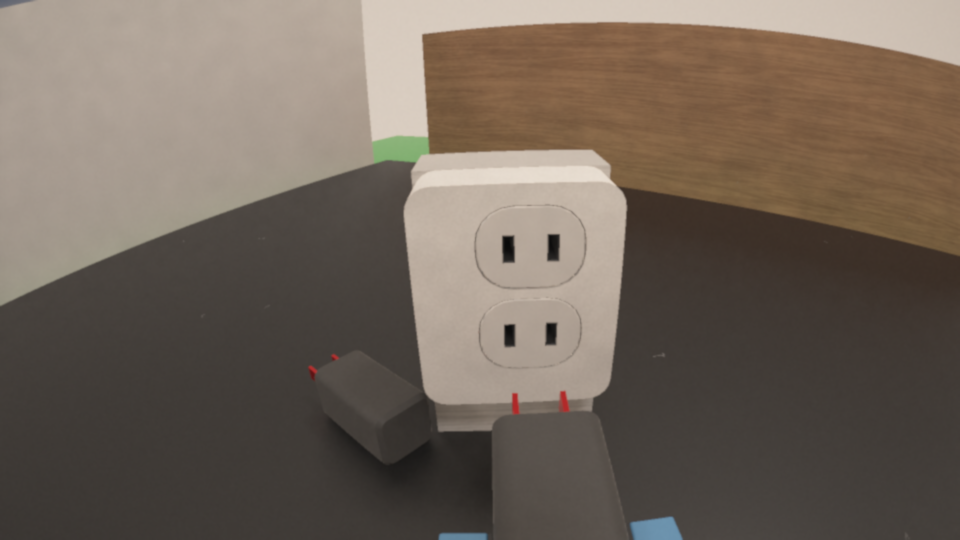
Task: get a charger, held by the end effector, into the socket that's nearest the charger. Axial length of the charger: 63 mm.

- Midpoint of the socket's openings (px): x=530, y=335
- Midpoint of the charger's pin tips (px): x=538, y=399
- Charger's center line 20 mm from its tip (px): x=545, y=455
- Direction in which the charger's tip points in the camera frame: [0.01, -0.45, 0.89]
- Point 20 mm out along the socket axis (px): x=536, y=373
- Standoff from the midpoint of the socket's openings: 25.1 mm
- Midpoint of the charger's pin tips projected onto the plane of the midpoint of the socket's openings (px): x=530, y=348

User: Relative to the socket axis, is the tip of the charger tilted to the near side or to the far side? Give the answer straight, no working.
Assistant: Near side

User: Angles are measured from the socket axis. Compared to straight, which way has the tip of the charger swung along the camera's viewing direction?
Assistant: Toward the camera

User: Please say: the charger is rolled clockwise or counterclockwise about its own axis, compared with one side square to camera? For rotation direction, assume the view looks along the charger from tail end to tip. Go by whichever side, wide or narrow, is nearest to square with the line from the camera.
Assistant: Clockwise

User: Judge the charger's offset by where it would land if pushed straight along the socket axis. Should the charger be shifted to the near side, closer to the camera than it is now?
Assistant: Yes
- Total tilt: 3°
